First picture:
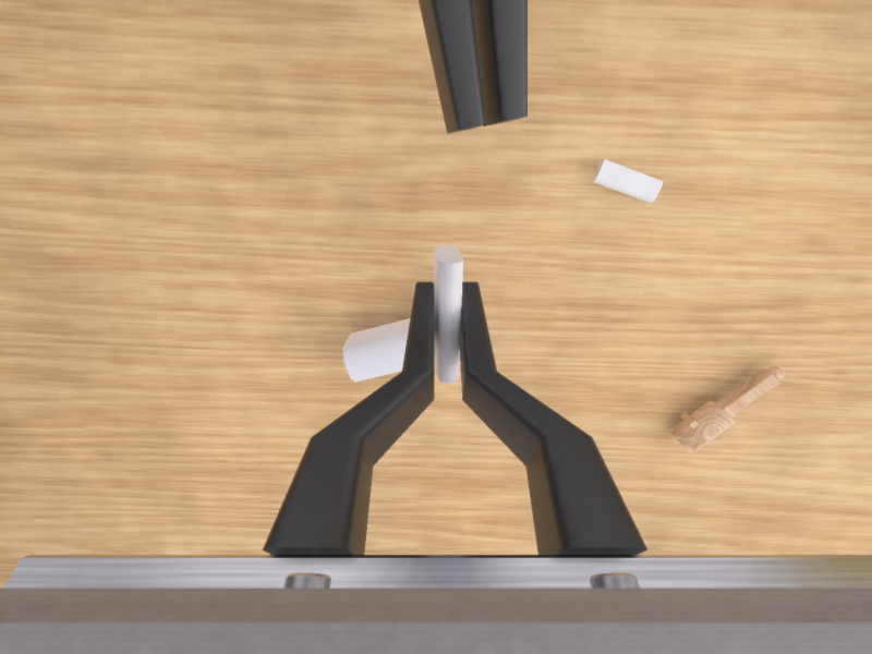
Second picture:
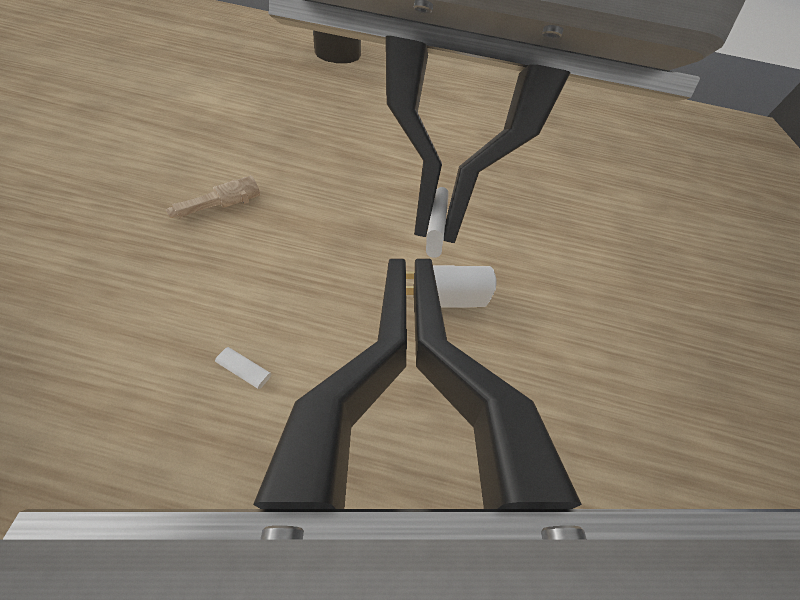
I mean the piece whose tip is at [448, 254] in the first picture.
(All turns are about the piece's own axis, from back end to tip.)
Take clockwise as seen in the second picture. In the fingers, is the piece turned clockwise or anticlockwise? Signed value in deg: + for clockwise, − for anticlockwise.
-9

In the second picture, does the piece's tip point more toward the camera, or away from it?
Toward

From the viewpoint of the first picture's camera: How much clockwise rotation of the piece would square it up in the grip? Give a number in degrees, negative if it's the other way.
+9

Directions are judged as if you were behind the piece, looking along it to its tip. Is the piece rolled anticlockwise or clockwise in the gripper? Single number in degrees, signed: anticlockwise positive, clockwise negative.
-9
